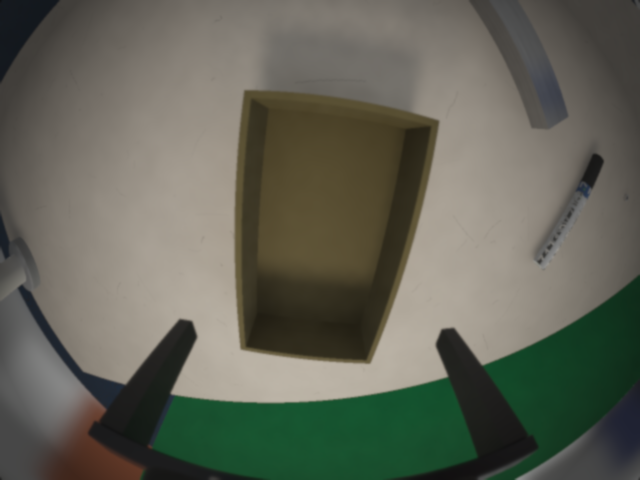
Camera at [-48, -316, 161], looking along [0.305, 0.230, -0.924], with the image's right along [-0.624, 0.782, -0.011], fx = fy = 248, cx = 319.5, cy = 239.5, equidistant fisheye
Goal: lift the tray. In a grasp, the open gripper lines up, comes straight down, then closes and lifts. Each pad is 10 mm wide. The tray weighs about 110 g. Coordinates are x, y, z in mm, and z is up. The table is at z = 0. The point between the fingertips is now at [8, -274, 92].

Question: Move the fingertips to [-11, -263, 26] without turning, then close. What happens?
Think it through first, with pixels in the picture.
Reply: Open fingertips: [268, 246] and [430, 251]
Their height above the table: 26 mm
Way in: clear.
The fingers overlap it by 17 mm from their tips.
Width at the pads: 4 mm
Once gripped, the pads press on it head-on.
Weight: about 110 g
Center of mass: [321, 239], 46 mm horizontally from the middle of where it's gripped
The pads can hold that.
Answer: It's held firmly, and lifts cleanly.

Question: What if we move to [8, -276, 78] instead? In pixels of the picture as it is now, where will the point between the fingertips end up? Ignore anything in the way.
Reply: [312, 314]

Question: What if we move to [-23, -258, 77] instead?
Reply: [394, 287]
